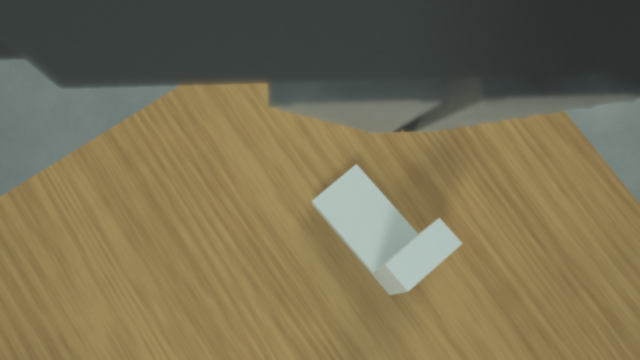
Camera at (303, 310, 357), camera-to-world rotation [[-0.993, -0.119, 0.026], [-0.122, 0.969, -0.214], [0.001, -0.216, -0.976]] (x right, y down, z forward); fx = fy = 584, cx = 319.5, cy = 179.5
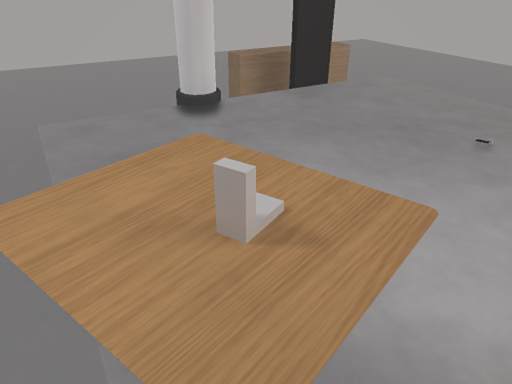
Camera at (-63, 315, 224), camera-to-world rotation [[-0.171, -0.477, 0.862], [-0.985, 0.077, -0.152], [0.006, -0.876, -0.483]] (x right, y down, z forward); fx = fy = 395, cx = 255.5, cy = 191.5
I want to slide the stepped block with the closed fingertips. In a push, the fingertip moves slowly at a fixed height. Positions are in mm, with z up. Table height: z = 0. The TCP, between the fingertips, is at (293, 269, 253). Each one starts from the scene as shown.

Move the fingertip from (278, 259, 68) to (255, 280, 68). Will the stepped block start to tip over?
Yes

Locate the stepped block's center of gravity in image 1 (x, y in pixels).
(393, 244)

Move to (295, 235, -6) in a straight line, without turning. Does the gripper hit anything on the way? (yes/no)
yes

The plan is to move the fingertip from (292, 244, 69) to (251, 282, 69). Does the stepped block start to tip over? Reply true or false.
true

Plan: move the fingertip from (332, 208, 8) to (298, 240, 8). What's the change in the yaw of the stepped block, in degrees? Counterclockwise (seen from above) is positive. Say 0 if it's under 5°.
0
